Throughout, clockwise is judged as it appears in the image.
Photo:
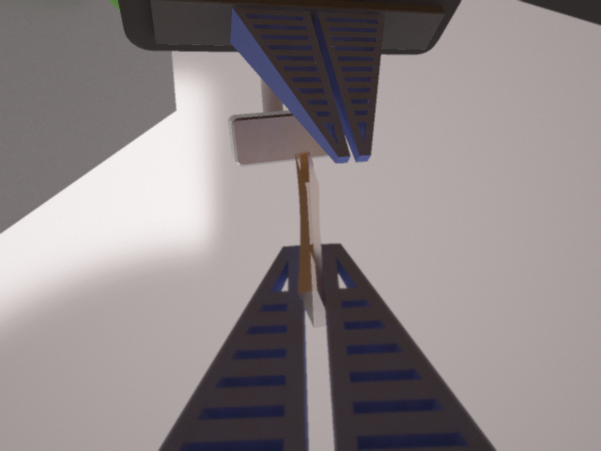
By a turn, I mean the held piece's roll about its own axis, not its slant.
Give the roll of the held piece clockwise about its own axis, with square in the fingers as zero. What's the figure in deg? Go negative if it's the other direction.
-12
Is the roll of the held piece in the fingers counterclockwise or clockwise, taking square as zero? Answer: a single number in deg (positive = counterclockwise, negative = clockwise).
+12
